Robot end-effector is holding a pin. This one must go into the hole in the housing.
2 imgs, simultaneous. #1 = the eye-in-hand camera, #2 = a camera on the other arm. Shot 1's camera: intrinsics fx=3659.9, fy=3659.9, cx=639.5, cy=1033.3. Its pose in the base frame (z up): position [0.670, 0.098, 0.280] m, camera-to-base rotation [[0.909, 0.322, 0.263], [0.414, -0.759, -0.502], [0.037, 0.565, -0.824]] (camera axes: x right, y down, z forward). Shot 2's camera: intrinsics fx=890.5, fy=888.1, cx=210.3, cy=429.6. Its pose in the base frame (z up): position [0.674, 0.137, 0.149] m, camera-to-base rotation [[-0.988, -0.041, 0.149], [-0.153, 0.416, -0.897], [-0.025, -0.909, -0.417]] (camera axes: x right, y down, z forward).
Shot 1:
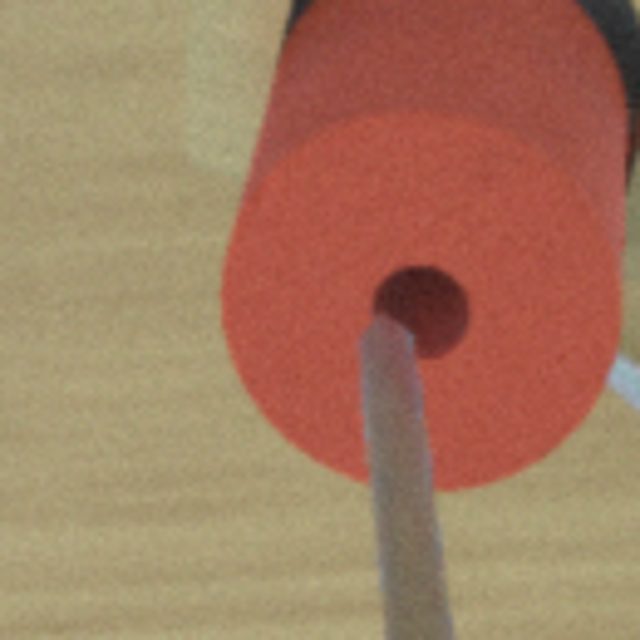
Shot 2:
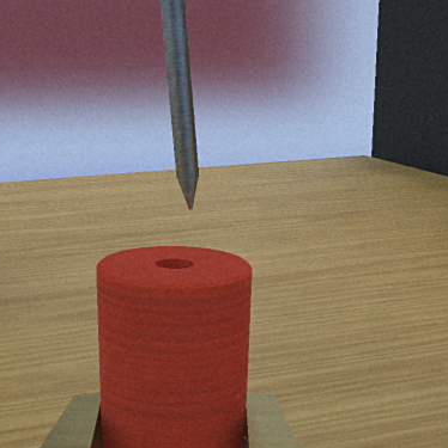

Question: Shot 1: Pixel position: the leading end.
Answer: (382, 317)
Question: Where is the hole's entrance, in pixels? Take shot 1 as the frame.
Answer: (420, 312)
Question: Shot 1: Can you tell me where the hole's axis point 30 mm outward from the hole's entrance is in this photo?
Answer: (377, 609)
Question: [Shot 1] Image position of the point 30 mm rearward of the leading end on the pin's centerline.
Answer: (416, 613)
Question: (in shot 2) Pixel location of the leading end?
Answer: (190, 209)
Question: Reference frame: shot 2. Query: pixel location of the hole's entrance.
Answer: (174, 263)
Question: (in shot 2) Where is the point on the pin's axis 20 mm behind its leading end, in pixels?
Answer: (173, 14)
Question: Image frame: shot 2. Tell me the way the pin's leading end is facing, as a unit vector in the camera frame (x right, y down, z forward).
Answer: [0.08, 0.88, 0.47]
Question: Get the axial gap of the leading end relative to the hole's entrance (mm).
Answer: 6.8 mm
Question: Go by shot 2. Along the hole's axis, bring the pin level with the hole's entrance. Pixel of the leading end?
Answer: (189, 268)
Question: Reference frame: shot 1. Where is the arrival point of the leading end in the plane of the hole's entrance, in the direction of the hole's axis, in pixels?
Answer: (392, 259)
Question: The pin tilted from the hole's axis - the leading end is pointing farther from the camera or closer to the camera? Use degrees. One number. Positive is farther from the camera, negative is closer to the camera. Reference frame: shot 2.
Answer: +2.6
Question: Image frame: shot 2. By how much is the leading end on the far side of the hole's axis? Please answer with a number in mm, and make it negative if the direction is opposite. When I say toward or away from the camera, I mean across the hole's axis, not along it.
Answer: -2.2
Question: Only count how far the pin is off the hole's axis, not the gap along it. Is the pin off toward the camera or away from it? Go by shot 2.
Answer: toward
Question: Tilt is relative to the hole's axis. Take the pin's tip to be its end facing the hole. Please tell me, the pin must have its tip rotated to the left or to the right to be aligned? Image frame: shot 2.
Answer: To the left.
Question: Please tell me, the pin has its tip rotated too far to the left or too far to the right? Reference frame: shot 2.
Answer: Too far to the right.
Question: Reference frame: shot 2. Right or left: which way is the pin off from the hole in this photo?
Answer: It's off to the right.
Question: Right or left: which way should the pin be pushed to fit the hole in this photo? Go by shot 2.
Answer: It should be pushed to the left.
